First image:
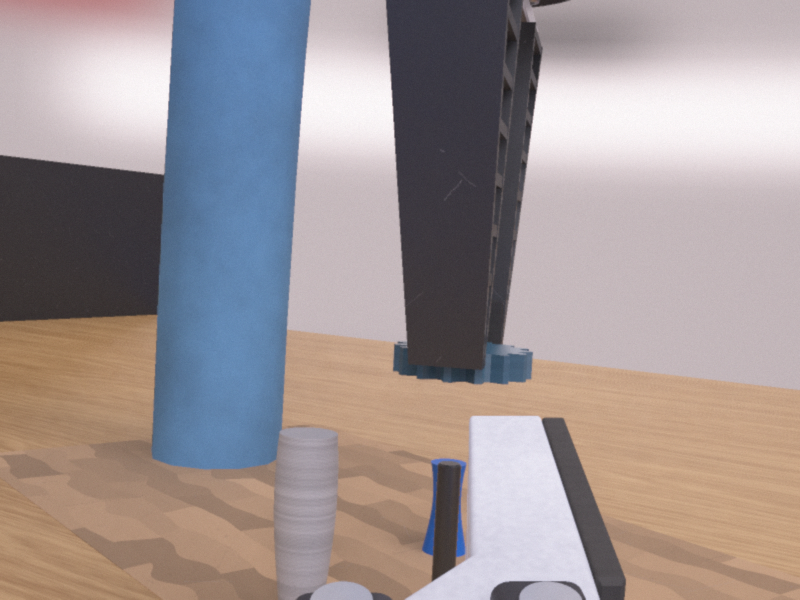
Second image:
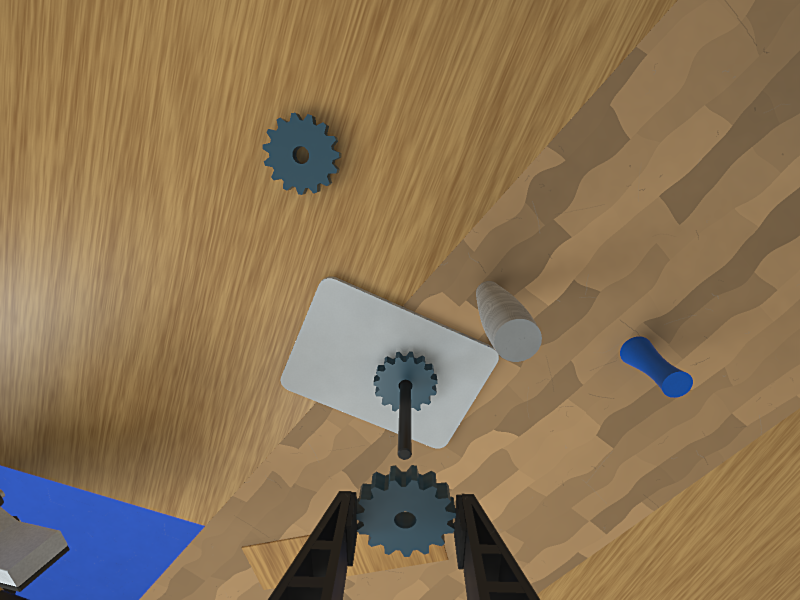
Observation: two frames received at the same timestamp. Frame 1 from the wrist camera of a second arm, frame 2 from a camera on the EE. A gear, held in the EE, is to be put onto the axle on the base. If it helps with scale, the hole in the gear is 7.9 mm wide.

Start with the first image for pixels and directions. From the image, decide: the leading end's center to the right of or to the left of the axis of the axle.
right

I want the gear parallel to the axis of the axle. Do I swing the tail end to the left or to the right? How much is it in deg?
0 degrees
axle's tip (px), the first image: (449, 463)
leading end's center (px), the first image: (461, 373)
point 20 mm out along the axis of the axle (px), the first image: (453, 387)
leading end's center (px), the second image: (405, 503)
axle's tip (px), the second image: (404, 454)
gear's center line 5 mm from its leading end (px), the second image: (405, 515)
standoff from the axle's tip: 23.6 mm
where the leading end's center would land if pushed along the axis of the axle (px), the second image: (405, 458)
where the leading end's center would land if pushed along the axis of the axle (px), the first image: (456, 463)
